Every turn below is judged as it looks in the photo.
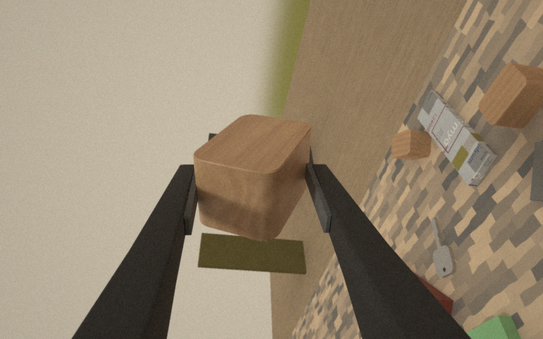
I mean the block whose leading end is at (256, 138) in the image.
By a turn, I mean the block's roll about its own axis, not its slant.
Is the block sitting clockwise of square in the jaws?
Yes
